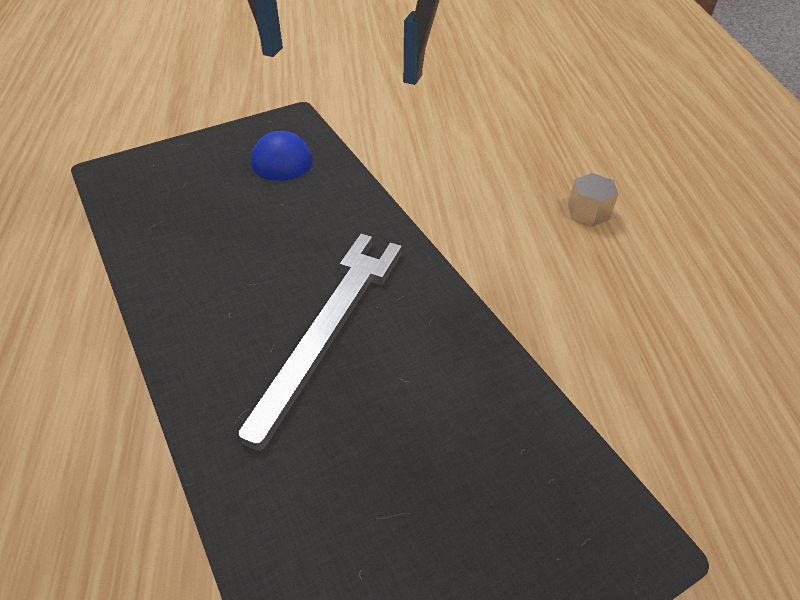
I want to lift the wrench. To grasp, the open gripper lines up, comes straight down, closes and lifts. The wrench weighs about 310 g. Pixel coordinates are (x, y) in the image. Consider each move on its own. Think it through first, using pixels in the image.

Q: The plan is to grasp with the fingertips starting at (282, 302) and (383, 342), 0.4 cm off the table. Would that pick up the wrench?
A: Way in: clear.
The fingers overlap it by 0.6 cm from their tips.
Width at the pads: 1.6 cm
Once gripped, the pads press on it head-on.
Weight: about 310 g
Center of mass: (330, 321), 0.1 cm horizontally from the middle of where it's gripped
The pads can hold that.
Answer: Yes

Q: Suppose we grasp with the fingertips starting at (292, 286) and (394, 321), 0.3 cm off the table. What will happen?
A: Way in: clear.
The fingers overlap it by 0.7 cm from their tips.
Width at the pads: 1.6 cm
Once gripped, the pads press on it head-on.
Weight: about 310 g
Center of mass: (330, 321), 2.1 cm horizontally from the middle of where it's gripped
The pads can hold that.
Answer: It's held firmly, and lifts cleanly.

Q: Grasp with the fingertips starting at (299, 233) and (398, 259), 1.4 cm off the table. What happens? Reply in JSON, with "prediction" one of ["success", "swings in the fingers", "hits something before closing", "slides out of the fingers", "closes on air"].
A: Way in: clear.
Between the pads: nothing. They close 0.4 cm short of it.
Answer: {"prediction": "closes on air"}

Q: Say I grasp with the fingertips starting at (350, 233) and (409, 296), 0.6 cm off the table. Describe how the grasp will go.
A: Way in: clear.
The fingers overlap it by 0.4 cm from their tips.
Width at the pads: 4.8 cm
Once gripped, the pads press on it about 20° from head-on.
Weight: about 310 g
Center of mass: (330, 321), 7.3 cm horizontally from the middle of where it's gripped
That's more twist than the pads can resist.
Answer: It swings in the fingers, since they grip too far from its center of mass.
